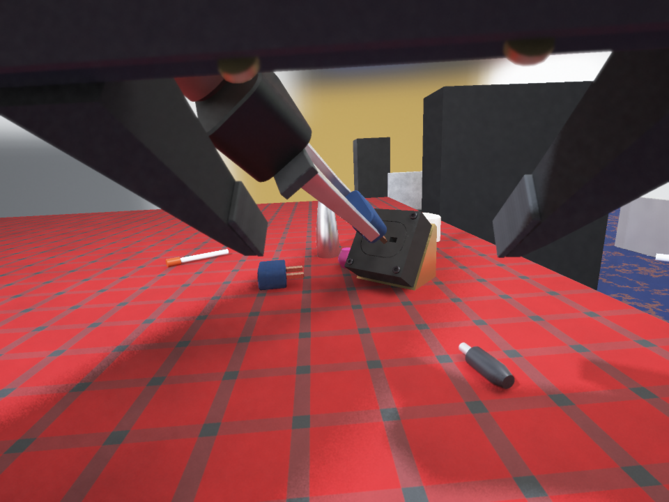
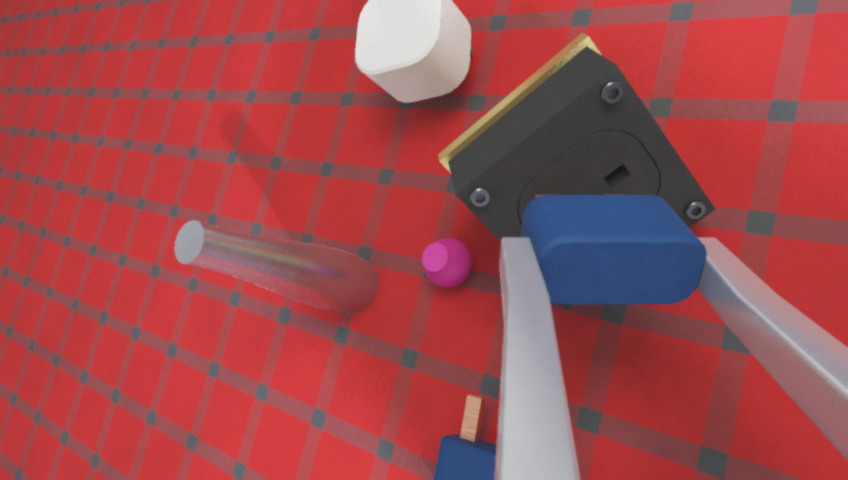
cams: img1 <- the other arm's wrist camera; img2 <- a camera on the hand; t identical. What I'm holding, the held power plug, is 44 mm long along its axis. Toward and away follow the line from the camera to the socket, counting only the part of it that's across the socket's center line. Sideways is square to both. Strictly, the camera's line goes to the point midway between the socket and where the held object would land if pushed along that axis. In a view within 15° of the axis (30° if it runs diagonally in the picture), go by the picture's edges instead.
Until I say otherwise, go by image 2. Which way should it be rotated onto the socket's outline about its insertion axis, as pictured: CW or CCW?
CCW

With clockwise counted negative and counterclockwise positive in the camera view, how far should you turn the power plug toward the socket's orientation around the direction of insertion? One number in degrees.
+41.5°

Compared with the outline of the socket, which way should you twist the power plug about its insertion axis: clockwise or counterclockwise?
Twist it counterclockwise.

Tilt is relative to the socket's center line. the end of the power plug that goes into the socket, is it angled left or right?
right

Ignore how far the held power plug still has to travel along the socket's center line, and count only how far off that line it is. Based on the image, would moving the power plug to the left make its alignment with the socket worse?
Yes

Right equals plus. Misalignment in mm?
-3 mm

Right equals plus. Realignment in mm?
3 mm

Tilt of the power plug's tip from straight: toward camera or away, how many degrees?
Away, 1.9°

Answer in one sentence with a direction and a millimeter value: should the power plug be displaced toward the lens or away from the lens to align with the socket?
It should be displaced 3 mm away from the lens.
